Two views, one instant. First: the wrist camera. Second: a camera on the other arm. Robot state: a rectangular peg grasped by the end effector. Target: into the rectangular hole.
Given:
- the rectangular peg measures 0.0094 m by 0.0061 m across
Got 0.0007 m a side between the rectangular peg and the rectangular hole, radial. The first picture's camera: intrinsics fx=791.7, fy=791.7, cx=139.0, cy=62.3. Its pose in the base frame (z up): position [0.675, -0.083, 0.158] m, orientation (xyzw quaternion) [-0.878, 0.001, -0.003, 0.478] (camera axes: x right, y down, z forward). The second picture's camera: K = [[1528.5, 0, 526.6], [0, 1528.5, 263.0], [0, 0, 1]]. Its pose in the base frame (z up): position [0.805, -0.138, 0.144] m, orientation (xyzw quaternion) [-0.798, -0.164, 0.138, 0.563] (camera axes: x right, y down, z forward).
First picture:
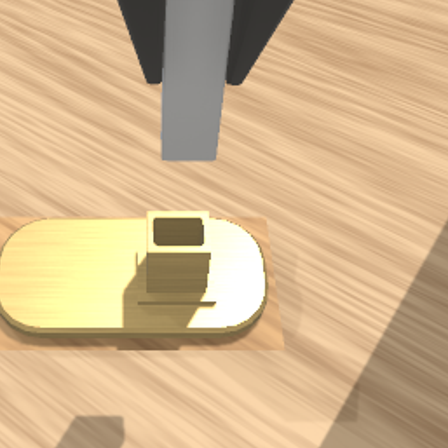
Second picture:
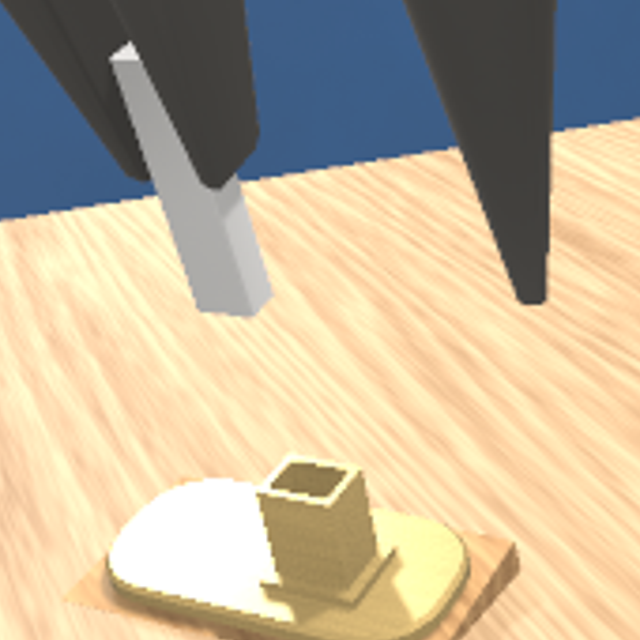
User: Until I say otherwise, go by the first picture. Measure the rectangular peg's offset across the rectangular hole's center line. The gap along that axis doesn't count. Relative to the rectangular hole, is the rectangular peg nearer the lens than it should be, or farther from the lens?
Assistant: Nearer
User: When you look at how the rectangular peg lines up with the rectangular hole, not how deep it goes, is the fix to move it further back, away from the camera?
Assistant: Yes
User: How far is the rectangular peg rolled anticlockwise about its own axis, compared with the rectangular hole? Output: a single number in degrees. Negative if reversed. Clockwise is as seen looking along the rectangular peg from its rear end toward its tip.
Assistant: -0.7
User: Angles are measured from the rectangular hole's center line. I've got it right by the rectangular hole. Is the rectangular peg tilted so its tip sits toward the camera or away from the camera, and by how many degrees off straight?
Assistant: Tip away from the camera, 5.2°
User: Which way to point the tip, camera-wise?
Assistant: Toward the camera.
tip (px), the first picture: (188, 146)
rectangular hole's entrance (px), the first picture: (178, 231)
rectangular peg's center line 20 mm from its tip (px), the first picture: (193, 71)
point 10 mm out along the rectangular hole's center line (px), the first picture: (180, 202)
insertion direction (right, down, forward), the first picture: [0.00, 0.72, 0.69]
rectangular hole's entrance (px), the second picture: (308, 479)
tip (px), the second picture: (235, 301)
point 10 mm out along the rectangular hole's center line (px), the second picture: (296, 425)
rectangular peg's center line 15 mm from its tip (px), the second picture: (205, 210)
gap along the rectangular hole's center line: 35.7 mm
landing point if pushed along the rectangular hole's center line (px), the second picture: (285, 506)
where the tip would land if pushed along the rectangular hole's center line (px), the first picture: (179, 259)
